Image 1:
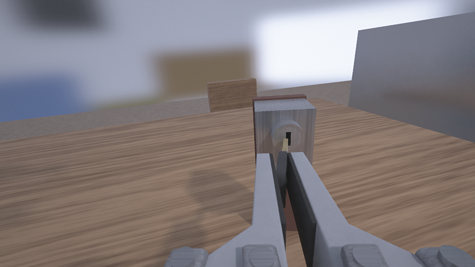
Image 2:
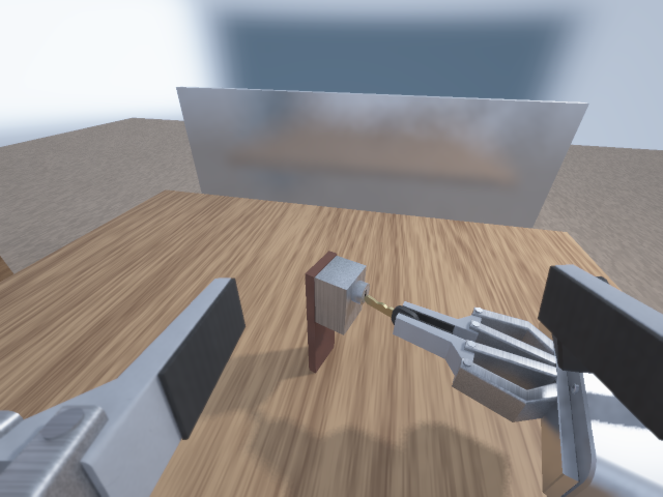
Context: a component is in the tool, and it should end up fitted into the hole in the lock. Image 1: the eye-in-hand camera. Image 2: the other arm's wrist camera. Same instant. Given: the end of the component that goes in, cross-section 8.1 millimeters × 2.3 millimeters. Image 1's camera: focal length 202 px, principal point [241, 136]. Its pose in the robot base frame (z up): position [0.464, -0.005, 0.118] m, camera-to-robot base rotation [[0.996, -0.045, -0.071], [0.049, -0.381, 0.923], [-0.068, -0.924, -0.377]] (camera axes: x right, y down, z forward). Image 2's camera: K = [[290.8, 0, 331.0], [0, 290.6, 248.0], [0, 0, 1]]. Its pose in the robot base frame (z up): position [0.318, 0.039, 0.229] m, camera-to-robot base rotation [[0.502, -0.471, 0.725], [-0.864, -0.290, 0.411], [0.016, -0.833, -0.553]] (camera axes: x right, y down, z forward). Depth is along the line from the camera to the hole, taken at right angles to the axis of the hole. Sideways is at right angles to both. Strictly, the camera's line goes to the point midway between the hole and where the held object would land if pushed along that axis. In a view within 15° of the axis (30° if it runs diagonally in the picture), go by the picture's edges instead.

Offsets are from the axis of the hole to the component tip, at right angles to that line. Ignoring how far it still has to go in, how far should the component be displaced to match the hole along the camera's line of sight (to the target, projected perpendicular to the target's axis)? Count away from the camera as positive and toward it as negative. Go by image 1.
-1.5 mm
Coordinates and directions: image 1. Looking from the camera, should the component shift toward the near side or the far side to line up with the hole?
Near side
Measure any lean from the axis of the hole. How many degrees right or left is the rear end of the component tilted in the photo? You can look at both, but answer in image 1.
10° left.
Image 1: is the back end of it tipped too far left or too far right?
left
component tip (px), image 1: [285, 142]
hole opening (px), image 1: [288, 139]
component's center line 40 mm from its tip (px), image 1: [281, 184]
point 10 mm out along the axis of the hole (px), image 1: [291, 146]
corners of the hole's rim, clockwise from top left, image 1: [286, 132], [291, 131], [290, 145], [285, 145]
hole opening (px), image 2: [365, 294]
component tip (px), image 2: [364, 297]
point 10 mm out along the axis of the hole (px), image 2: [377, 298]
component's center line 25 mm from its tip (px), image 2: [392, 312]
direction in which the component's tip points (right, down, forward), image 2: [-0.75, -0.37, 0.54]
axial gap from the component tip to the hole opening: 0.4 mm
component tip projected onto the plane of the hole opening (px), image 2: [364, 297]
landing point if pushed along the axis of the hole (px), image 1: [285, 142]
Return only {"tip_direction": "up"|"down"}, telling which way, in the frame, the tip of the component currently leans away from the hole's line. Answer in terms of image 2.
{"tip_direction": "up"}
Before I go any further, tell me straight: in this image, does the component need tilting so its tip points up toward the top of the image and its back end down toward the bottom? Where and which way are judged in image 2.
No
